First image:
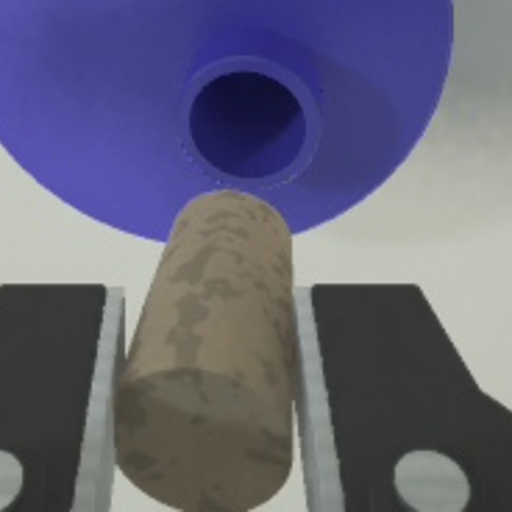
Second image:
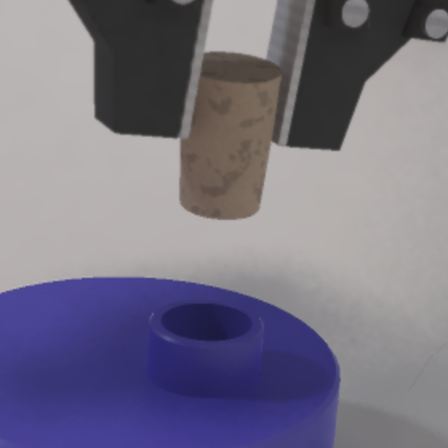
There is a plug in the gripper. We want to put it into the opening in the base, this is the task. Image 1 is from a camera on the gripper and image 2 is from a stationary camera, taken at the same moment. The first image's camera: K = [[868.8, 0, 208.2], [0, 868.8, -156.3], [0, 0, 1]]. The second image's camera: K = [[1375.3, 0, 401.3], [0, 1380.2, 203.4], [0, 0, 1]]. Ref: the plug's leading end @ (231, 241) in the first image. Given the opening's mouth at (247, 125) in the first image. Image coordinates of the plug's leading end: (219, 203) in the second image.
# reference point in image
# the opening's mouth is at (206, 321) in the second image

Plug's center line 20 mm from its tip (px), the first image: (201, 420)
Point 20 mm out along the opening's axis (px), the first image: (229, 228)
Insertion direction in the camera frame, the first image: [0.13, -0.21, 0.97]
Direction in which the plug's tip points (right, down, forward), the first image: [0.14, -0.27, 0.95]
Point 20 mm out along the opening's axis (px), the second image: (214, 202)
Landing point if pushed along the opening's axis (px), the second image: (211, 324)
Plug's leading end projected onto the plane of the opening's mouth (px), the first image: (249, 135)
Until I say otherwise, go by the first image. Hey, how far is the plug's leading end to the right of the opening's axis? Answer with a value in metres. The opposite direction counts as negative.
0.0004
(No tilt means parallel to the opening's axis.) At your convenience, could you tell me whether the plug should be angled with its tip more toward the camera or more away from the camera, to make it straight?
Away
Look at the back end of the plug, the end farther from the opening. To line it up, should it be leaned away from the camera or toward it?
Toward it
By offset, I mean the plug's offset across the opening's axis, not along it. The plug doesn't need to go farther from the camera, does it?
No, it doesn't.
